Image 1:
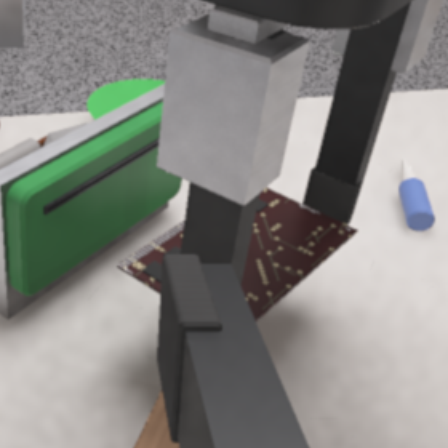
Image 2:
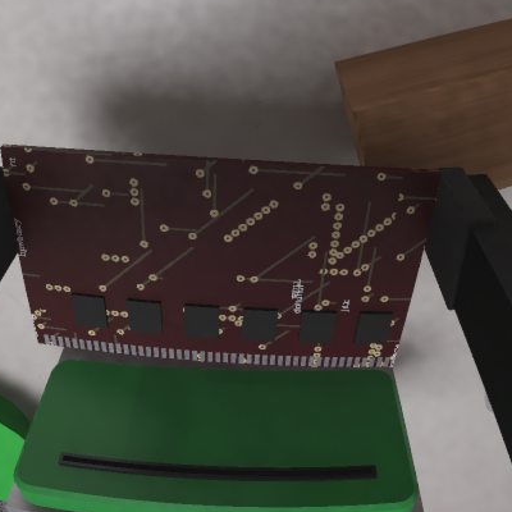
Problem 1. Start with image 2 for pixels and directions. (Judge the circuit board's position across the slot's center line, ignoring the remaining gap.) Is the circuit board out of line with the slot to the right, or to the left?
right

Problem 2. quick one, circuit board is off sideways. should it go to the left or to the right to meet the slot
to the left

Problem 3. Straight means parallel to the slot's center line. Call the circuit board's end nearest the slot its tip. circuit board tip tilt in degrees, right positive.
-3

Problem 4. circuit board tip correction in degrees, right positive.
3

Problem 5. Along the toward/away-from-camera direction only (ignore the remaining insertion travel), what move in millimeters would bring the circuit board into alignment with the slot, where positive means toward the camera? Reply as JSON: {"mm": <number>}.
{"mm": 8}

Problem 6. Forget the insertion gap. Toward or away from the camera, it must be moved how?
Toward the camera

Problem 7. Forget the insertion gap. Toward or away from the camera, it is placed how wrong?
Too far away from the camera
